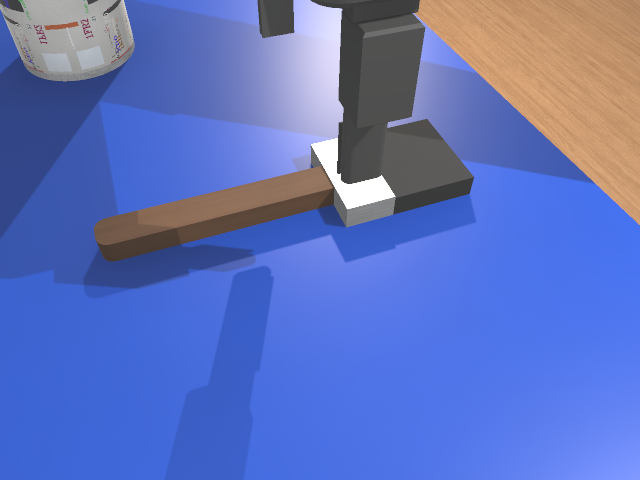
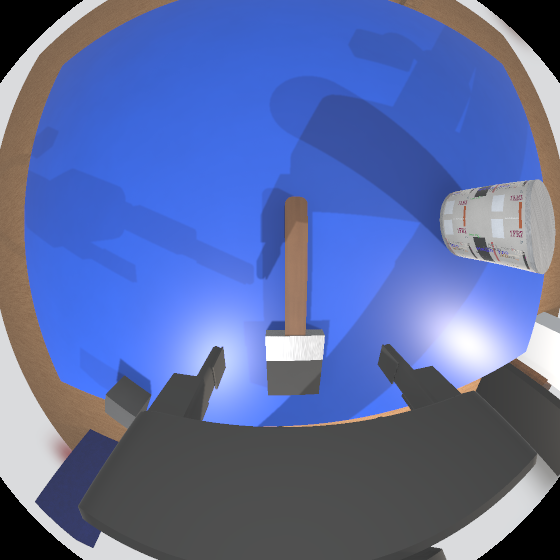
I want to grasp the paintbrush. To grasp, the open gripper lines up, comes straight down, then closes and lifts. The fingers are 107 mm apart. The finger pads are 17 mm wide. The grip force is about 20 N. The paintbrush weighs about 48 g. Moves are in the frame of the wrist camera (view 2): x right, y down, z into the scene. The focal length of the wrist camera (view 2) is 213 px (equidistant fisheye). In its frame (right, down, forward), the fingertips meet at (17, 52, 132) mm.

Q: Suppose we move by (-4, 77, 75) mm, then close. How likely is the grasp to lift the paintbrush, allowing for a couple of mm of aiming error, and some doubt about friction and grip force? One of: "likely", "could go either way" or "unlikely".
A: unlikely

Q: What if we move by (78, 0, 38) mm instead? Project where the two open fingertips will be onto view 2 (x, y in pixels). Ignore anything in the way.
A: (329, 341) and (429, 333)

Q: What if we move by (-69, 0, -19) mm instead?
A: (125, 355) and (282, 372)

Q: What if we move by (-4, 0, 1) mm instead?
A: (218, 356) and (374, 354)

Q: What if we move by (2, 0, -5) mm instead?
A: (225, 360) and (384, 356)
